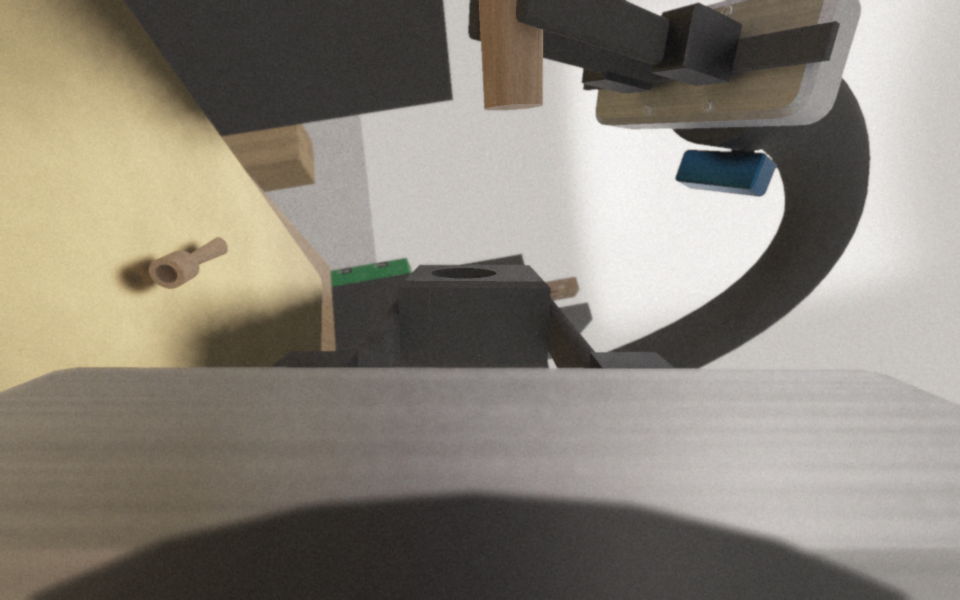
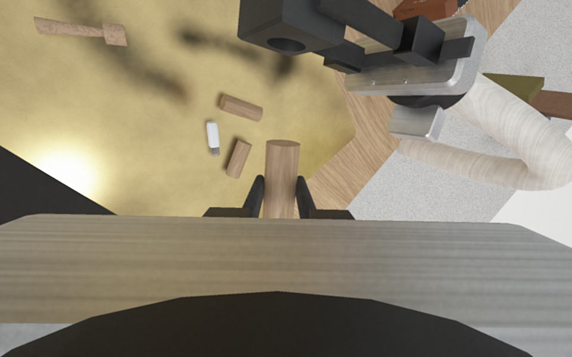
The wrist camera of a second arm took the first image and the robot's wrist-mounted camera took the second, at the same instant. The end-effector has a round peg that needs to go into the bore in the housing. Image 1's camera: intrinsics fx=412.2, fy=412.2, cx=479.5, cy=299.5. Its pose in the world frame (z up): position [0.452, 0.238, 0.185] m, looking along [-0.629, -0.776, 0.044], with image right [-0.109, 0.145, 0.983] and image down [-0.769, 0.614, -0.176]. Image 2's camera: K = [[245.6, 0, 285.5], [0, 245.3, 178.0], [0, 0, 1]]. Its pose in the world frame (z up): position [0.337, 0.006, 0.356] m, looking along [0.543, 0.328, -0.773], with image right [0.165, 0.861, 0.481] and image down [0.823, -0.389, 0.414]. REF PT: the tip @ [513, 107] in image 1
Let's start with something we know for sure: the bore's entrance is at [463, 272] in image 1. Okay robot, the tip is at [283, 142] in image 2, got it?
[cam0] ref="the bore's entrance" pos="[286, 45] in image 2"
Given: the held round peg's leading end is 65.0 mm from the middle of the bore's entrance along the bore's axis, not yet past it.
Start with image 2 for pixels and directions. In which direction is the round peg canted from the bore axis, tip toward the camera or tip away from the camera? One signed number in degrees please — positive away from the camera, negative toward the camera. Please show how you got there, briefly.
If it were straight, the round peg would be seen about 94° from end-on
It's seen about 101° from end-on
Its tail end leans 101 - 94 = 7° away from the camera, so its tip points toward the camera
Answer: -7
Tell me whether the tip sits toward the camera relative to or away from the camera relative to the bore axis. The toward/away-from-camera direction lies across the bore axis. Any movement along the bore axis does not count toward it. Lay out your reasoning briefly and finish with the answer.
Image 2: tip at [283, 142], bore at [286, 45]
Image 1: tip at [513, 107], bore at [463, 272]
Let g be the gap along the axis, d the offset away from image 2's camera, and s the offset to the right in image 2
s ≈ 6.5 mm
In image 2 it looks 57.3 mm out along the axis: 0.96 g + 0.27 d = 57.3
In image 1 it looks 19.6 mm across the axis (right is positive): -0.84 d + 0.54 s = 19.6
Solving: g = 65.1 mm, d = -19.2 mm
Answer: toward
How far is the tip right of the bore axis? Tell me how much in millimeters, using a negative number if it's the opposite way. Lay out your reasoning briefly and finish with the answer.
Tip at [283, 142], bore at [286, 45]
Gap along the axis ≈ 65.0 mm
Pushed straight in, it lands at [297, 37]
Its miss has a component of 10.0 px right
Scale that way ≈ 1.54 px/mm
Offset = 10.0 / 1.54 = 6.5 mm
Answer: 6.5
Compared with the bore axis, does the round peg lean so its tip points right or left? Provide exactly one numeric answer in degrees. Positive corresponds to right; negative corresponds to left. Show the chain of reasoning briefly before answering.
Tip at [283, 142]
50 mm back along its center line: [278, 209]
If it were straight, that would be at [273, 212]
The difference has a component of 4.2 px right
At about 1.38 px/mm, that's 4.2 / 1.38 = 3.0 mm
Its tail end leans asin(3.0 / 50) = 3° that way, so its tip points left
Answer: -3
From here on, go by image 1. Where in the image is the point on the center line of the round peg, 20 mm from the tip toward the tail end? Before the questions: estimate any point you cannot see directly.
[511, 49]
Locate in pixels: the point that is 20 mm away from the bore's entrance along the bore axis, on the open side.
[463, 223]
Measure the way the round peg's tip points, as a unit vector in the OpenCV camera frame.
[0.06, 0.94, 0.34]
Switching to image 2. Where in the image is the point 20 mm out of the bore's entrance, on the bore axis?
[282, 75]
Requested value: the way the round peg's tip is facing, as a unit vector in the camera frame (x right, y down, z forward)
[0.08, -0.94, -0.33]
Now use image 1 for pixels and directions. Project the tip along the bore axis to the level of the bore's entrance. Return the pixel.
[509, 271]
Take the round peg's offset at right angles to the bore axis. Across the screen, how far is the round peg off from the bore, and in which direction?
19.3 mm to the right
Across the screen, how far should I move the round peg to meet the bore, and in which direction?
19.3 mm to the left
